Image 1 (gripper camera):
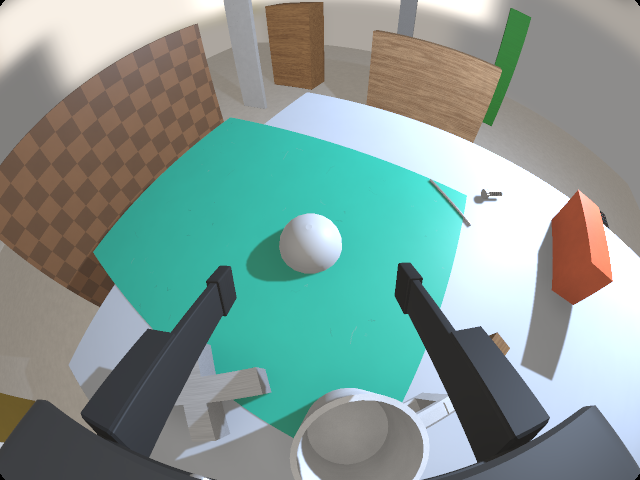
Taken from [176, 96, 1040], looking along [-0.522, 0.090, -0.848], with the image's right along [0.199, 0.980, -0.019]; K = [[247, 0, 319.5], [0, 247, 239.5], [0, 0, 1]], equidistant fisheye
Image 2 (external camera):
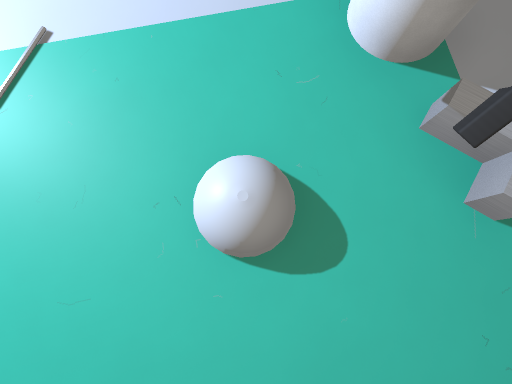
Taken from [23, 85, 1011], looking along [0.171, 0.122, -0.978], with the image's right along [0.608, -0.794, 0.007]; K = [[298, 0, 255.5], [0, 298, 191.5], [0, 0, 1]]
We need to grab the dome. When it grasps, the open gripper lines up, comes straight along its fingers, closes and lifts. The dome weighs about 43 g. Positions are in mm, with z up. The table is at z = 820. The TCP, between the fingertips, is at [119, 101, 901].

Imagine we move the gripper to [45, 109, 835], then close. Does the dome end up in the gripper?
Yes.

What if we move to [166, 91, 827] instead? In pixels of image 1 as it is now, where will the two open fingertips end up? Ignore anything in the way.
[256, 366] and [376, 365]

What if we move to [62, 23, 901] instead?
[148, 232] and [261, 228]

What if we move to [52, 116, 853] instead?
[263, 233] and [373, 231]

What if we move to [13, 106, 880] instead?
[245, 186] and [354, 182]

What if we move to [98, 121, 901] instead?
[261, 248] and [411, 245]

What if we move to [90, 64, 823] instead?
[223, 290] and [327, 291]

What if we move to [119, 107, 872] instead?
[254, 296] and [393, 293]
